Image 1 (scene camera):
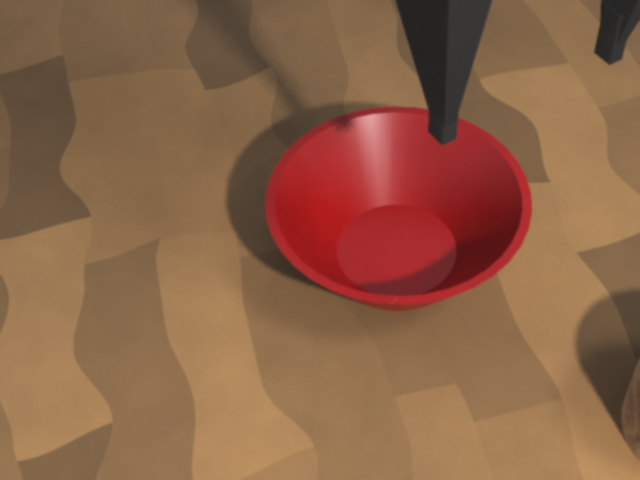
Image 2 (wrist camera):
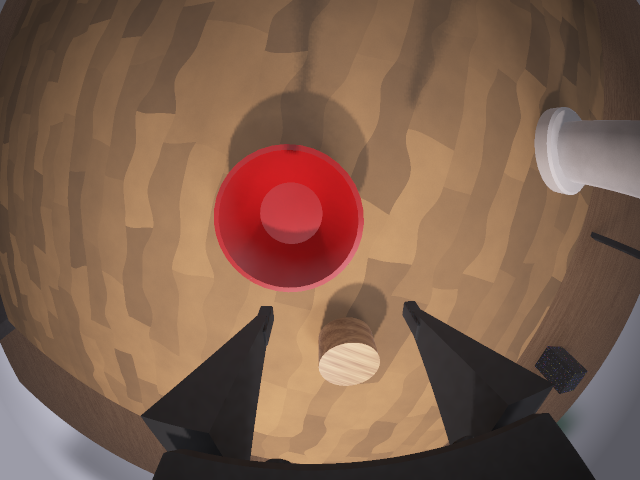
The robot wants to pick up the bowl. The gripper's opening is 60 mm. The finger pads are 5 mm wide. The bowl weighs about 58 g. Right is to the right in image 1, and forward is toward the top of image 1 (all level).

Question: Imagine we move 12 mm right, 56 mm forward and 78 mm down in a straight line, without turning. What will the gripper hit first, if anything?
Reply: The bowl
